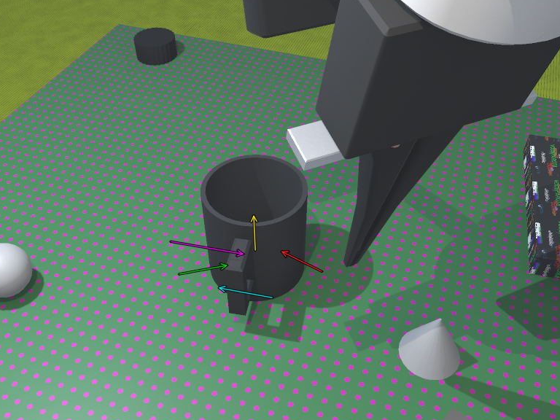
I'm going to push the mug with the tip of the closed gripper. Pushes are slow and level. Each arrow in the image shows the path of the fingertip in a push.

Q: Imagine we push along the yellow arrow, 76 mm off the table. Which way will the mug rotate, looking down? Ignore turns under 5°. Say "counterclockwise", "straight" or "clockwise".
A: straight

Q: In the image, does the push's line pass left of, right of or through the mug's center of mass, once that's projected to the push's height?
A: Through it

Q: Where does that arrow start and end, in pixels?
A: From (255, 250) to (253, 215)
